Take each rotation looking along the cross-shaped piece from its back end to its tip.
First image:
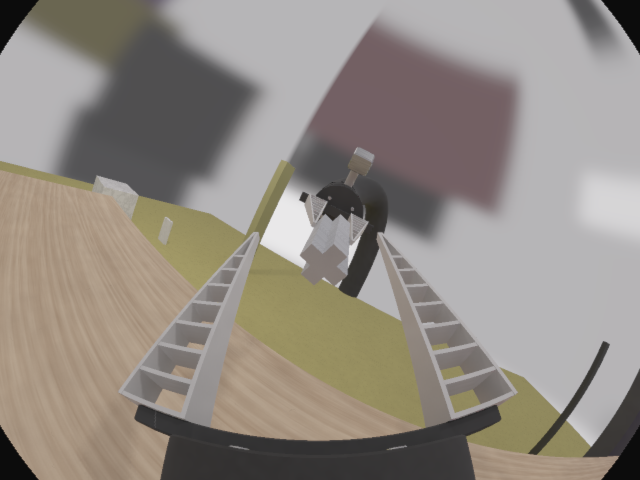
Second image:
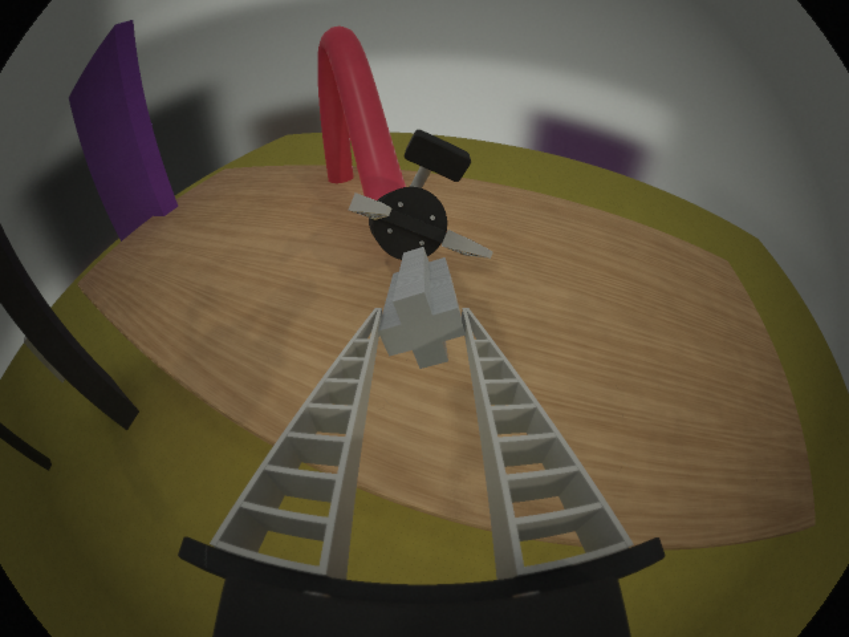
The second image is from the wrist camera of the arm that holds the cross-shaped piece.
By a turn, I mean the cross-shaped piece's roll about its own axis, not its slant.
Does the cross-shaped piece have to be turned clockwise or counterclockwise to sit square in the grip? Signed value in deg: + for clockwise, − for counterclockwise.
18
